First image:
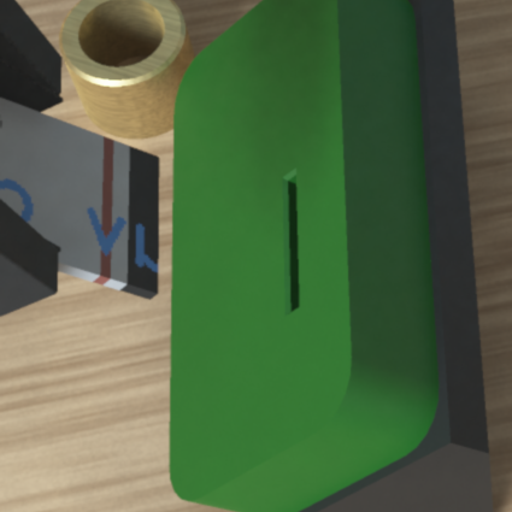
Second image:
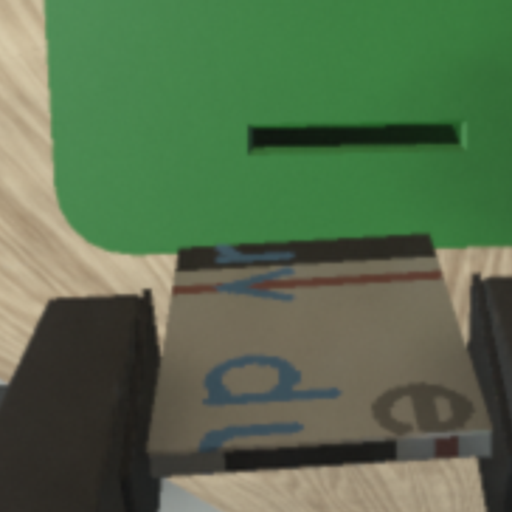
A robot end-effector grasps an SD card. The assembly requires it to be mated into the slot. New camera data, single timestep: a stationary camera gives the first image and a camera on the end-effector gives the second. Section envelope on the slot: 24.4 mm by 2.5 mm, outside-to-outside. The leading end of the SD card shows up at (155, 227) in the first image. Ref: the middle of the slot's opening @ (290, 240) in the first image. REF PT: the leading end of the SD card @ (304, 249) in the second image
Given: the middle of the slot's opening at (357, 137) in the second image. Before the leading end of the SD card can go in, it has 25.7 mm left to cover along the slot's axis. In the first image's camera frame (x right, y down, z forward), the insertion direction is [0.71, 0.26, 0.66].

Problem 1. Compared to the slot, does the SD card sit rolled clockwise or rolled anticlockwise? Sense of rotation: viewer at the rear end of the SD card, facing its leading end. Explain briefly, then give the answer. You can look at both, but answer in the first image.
Across its leading end, its midline runs from (155, 297) to (156, 160)
Matched to the slot, that would run from (153, 298) to (157, 159)
So it's rolled about 2° anticlockwise
Answer: anticlockwise
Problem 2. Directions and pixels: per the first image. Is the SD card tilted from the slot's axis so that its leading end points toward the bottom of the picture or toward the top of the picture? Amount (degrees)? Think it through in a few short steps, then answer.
Leading end at (155, 227)
20 mm back along its center line: (31, 184)
If it were straight, that would be at (32, 185)
The difference has a component of 0.8 px toward the top of the picture
At about 7.11 px/mm, that's 0.8 / 7.11 = 0.1 mm
Its rear end leans asin(0.1 / 20) = 0° that way
Answer: 0 deg
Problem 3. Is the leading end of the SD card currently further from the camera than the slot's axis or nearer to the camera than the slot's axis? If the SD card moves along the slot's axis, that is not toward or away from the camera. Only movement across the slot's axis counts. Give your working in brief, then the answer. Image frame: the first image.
The first image: leading end at (155, 227), slot at (290, 240)
The second image: leading end at (304, 249), slot at (357, 137)
Let g be the gap along the axis, d the offset away from the first image's camera, and s the offset downward in the first image
s ≈ 4.8 mm
In the first image it looks 19.3 mm out along the axis: 0.85 g + 0.52 d - 0.01 s = 19.3
In the second image it looks 9.4 mm out along the axis: 0.36 g - 0.65 d - 0.67 s = 9.4
Solving: g = 25.9 mm, d = -5.1 mm
Answer: nearer
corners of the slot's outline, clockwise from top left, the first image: (284, 179), (293, 172), (297, 304), (287, 311)
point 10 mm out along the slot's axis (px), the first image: (238, 222)
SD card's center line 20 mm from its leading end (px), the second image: (314, 362)
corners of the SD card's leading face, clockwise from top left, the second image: (178, 246), (429, 232), (429, 252), (179, 267)
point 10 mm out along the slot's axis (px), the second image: (364, 170)
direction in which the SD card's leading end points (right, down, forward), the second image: [-0.05, -0.21, 0.98]
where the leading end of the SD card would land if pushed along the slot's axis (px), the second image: (299, 150)
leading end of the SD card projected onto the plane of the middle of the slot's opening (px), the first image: (297, 274)
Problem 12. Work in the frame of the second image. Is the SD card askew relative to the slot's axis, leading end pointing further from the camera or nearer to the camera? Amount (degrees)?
0 deg
